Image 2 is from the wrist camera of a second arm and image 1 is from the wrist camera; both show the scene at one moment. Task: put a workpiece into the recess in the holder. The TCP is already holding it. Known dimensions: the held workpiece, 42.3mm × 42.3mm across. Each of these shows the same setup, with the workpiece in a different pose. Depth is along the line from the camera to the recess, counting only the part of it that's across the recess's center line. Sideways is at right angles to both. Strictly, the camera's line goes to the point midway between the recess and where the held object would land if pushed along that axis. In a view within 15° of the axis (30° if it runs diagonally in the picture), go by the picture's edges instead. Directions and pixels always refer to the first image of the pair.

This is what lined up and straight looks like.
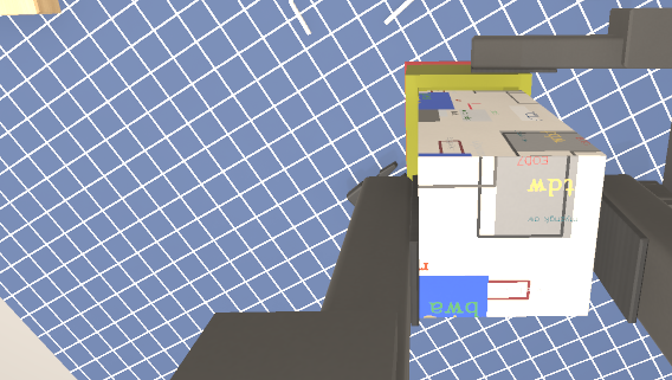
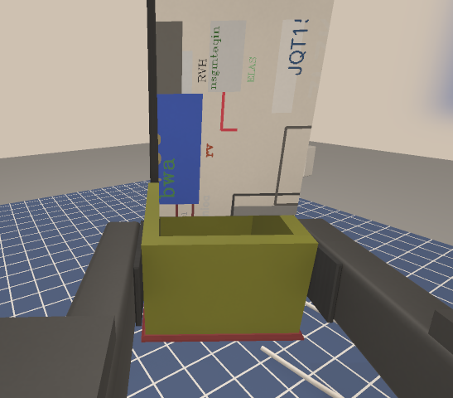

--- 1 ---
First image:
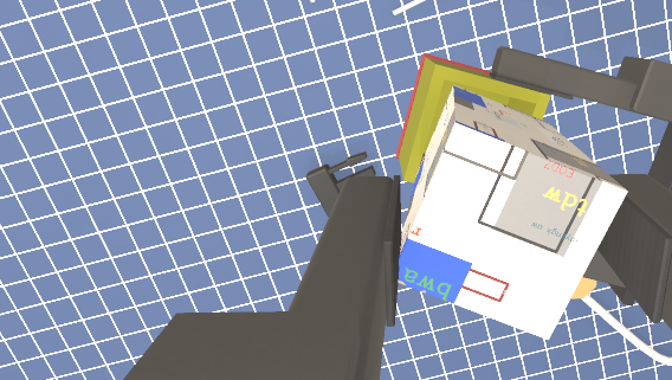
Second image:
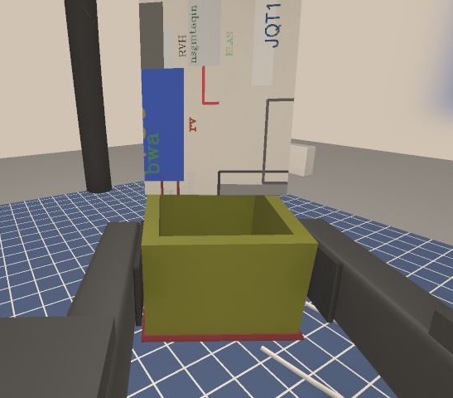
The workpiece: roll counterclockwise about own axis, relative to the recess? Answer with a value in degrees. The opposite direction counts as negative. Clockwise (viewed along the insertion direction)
-6
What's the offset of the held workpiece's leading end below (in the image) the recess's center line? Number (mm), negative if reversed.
2.2
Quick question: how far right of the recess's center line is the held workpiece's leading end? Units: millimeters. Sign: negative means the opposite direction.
-0.6
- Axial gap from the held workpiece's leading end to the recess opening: 9.9 mm

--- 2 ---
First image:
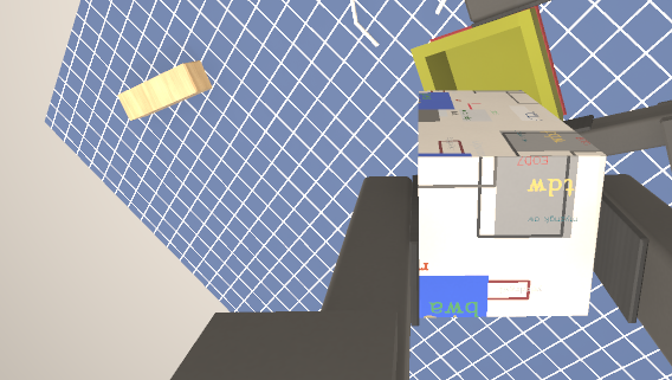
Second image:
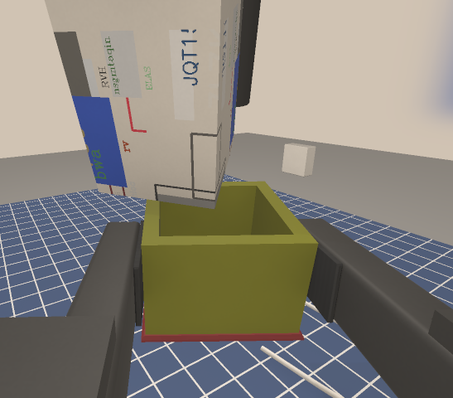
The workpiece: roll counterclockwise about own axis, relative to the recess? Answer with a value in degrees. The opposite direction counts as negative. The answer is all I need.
-19
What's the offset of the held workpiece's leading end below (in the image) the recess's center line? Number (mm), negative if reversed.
19.1
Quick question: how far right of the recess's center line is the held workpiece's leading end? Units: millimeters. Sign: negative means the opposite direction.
-3.9
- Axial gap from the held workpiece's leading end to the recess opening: 13.2 mm

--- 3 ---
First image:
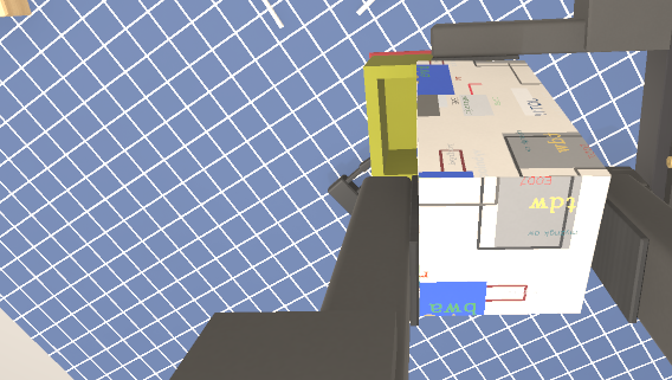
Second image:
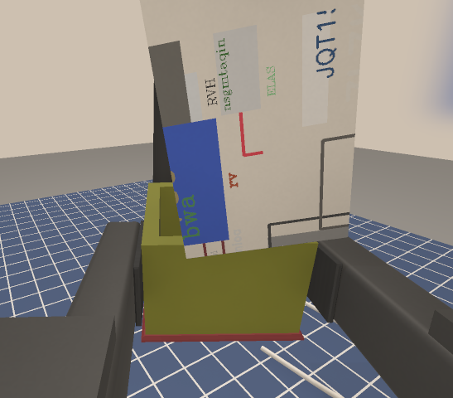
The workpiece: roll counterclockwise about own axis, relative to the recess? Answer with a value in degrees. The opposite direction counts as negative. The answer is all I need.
-2
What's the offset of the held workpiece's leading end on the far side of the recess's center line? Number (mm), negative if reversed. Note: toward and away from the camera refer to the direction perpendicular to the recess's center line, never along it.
-4.1
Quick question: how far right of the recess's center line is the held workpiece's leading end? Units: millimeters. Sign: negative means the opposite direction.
16.9
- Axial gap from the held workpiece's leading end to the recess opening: 5.0 mm
